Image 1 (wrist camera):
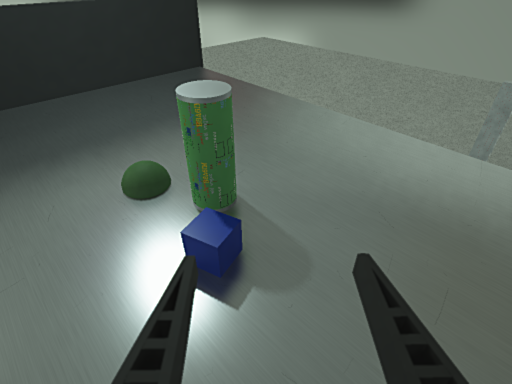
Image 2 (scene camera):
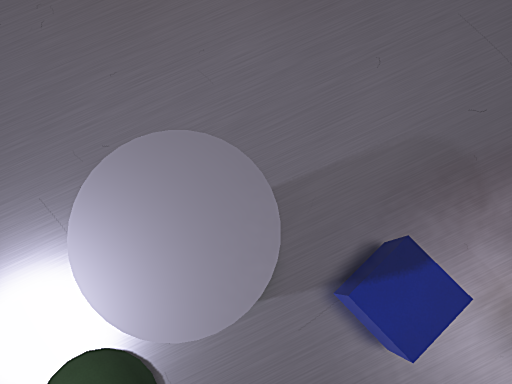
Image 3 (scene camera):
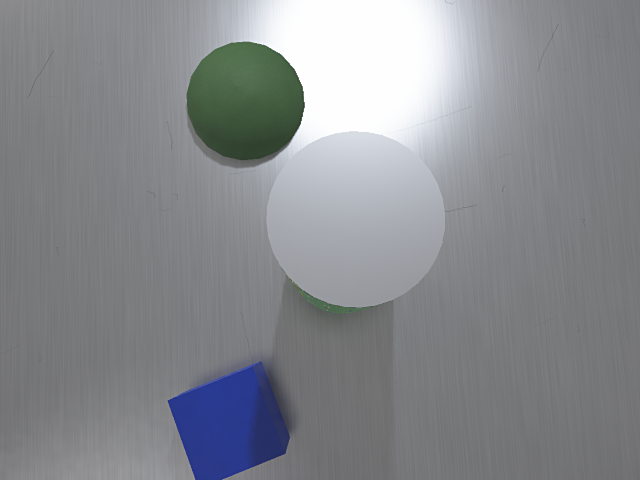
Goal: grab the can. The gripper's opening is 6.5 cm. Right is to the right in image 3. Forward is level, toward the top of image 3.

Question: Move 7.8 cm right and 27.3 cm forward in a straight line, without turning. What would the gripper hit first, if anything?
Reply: The can
